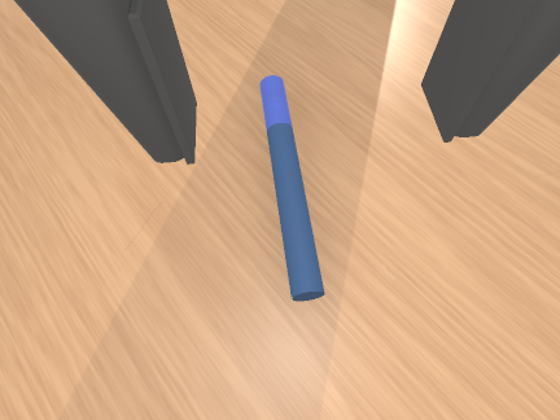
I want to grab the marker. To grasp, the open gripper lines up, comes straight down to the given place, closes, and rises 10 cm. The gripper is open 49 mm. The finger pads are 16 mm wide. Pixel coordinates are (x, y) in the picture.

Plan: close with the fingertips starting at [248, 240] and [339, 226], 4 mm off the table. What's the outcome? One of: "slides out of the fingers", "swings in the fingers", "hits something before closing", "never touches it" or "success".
success
